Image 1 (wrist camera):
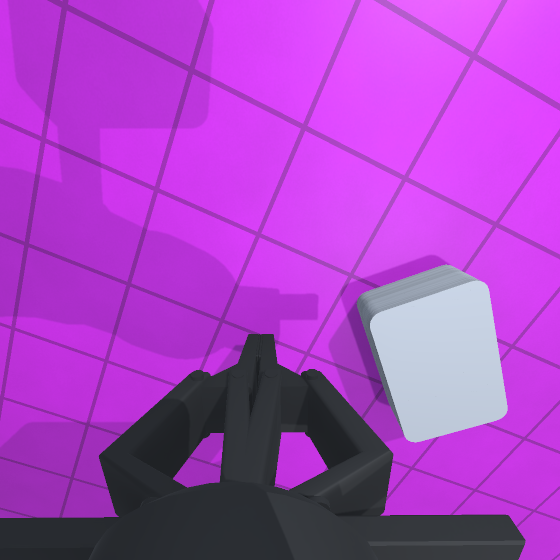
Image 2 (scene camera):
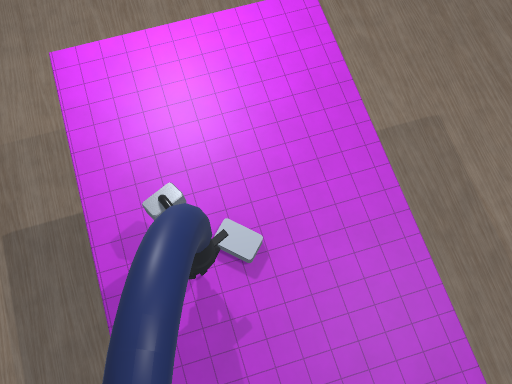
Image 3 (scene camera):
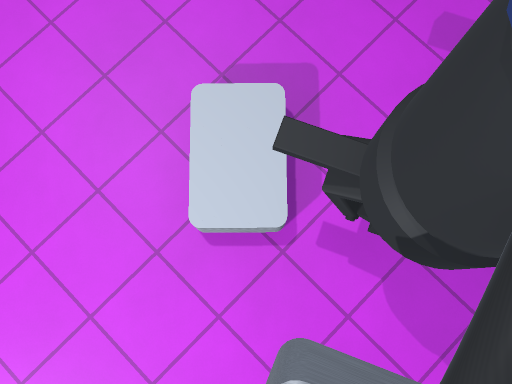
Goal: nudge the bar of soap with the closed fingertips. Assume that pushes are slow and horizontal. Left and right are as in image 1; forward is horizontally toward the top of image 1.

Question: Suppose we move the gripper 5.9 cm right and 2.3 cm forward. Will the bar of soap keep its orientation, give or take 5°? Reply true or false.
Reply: false

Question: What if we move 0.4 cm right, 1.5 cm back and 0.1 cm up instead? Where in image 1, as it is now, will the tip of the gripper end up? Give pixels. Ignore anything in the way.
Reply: [270, 379]
